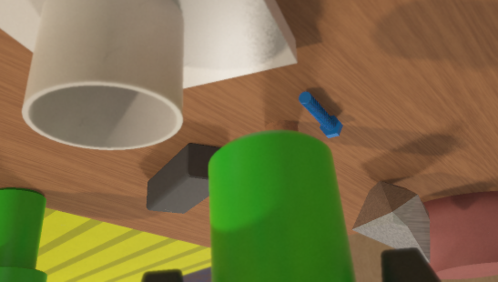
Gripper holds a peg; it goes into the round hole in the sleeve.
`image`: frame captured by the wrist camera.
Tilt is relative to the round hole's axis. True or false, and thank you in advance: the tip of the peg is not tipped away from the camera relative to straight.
False
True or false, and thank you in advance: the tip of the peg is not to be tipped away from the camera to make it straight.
True
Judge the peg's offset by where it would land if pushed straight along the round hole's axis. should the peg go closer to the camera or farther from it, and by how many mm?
closer to the camera, 5.2 mm
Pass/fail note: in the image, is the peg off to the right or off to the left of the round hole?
Off to the right
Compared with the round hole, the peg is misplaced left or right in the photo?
Right
